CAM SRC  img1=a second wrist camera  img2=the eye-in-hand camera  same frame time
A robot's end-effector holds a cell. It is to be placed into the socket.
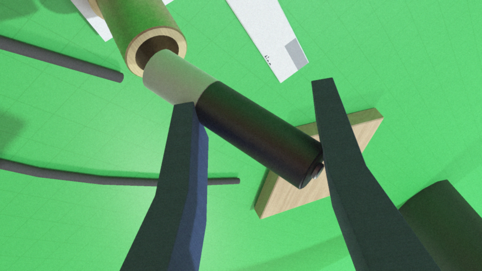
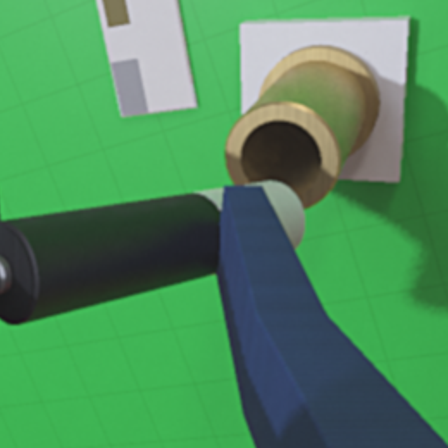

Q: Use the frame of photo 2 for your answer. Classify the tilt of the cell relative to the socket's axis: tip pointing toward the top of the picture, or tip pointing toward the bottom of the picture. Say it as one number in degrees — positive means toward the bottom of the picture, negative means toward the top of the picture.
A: 9
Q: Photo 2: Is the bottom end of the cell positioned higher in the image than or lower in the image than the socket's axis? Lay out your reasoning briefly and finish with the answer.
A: Tip at [274, 219], socket at [280, 159]
Gap along the axis ≈ 9.8 mm
Pushed straight in, it lands at [288, 194]
Its miss has a component of 33.5 px toward the bottom of the picture
Scale that way ≈ 6.5 px/mm
Offset = 33.5 / 6.5 = 5.2 mm
=> lower
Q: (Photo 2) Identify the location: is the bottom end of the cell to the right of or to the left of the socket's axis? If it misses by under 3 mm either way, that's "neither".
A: neither
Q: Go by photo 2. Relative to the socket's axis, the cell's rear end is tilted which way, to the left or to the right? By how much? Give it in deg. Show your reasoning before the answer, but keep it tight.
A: Tip at [274, 219]
30 mm back along its center line: [109, 252]
If it were straight, that would be at [209, 327]
The difference has a component of 113.9 px to the left
At about 9.02 px/mm, that's 113.9 / 9.02 = 12.6 mm
Its rear end leans asin(12.6 / 30) = 25° that way, so its tip points to the right
=> left, 25°
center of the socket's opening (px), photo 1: [157, 54]
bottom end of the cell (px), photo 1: [157, 68]
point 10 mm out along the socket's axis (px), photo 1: [171, 79]
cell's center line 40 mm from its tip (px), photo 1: [298, 158]
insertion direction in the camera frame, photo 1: [-0.44, -0.71, 0.54]
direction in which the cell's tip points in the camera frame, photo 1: [-0.79, -0.52, 0.32]
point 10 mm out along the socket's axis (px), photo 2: [264, 182]
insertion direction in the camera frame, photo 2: [0.39, -0.38, 0.84]
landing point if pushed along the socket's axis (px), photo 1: [143, 43]
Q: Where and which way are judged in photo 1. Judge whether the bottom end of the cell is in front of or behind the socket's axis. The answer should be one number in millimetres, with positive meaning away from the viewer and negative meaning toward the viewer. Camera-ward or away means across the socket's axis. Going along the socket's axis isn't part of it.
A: -5.1
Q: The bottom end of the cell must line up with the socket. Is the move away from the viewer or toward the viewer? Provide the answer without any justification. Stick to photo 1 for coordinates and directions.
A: away
